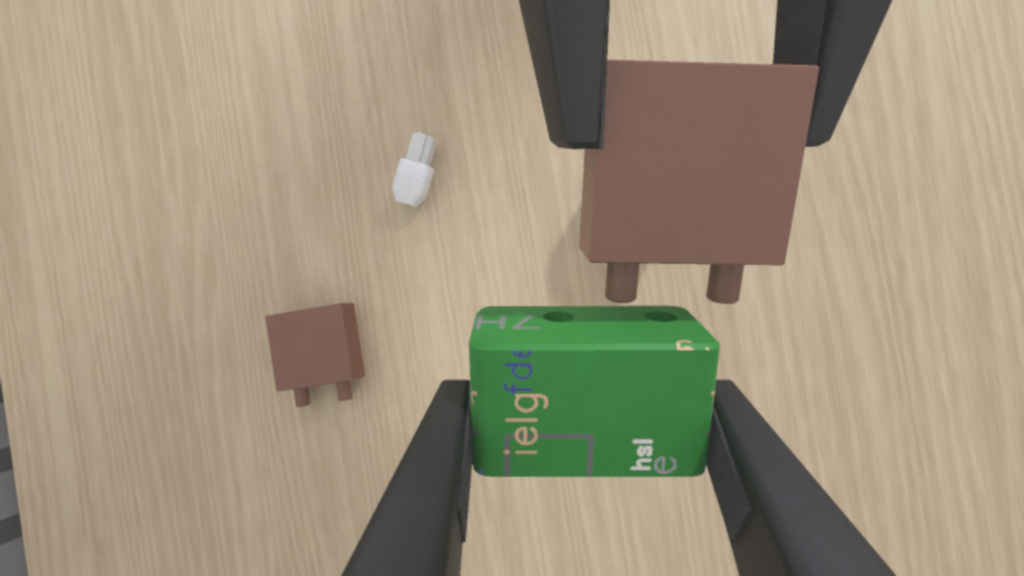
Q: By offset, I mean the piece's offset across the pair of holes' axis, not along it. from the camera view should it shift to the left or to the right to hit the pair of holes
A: to the left
